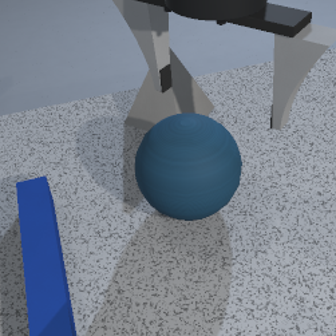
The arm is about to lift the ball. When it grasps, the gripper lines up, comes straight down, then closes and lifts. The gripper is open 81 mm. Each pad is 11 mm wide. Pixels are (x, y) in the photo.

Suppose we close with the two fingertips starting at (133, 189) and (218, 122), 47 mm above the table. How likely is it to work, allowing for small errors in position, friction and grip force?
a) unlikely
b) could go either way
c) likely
b
